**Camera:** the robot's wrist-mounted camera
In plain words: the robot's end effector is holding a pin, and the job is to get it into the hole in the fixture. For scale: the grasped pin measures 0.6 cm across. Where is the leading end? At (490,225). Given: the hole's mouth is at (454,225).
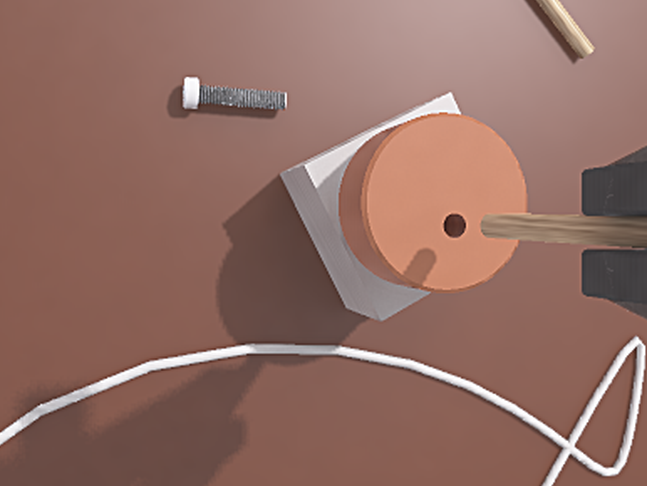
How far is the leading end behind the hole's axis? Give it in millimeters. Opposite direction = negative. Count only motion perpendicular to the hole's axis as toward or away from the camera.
+0.9
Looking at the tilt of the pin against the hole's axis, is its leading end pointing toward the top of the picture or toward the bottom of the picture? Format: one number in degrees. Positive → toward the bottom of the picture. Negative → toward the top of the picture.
-1
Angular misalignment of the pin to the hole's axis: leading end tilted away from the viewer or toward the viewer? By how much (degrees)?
10 degrees toward
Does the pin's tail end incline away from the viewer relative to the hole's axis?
Yes
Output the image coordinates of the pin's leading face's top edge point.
(490,213)
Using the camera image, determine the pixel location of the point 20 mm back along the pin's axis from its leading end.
(548,228)
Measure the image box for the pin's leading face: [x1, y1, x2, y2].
[480, 213, 500, 237]
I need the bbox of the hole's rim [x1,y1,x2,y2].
[443, 213, 465, 238]
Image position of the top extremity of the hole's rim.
(454,213)
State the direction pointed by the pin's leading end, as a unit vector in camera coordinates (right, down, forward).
[-0.45, -0.04, 0.89]
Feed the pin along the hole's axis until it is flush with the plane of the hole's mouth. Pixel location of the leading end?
(457,225)
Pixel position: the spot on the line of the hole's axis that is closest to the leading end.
(486,225)
